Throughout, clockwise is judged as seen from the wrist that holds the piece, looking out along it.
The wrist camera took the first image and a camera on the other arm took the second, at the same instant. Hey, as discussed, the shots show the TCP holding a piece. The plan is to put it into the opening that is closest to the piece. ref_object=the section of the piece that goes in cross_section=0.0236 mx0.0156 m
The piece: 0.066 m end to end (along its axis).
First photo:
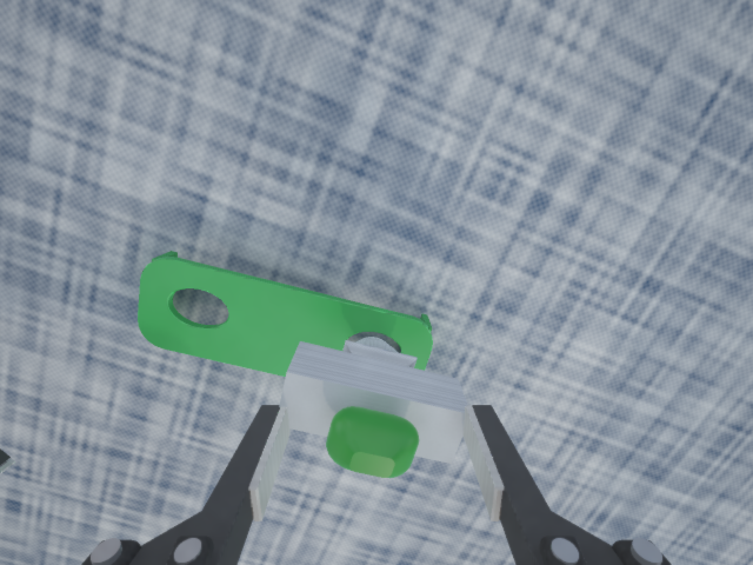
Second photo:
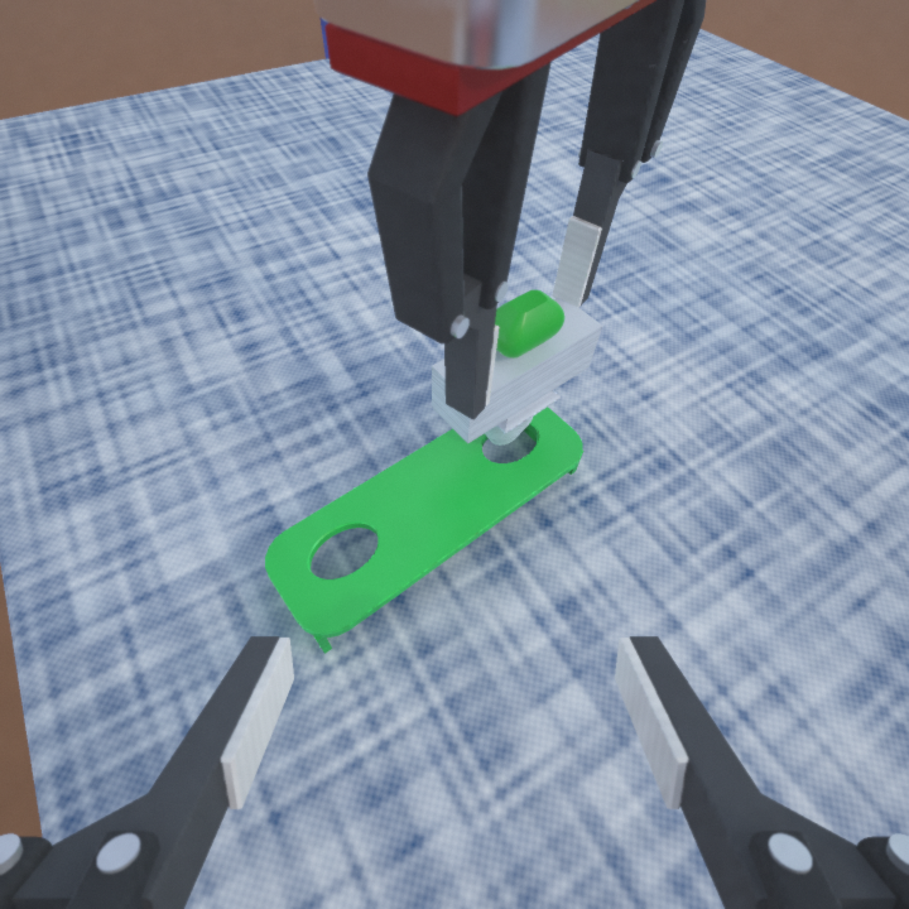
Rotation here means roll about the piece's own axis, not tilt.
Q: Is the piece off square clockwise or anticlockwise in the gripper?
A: clockwise
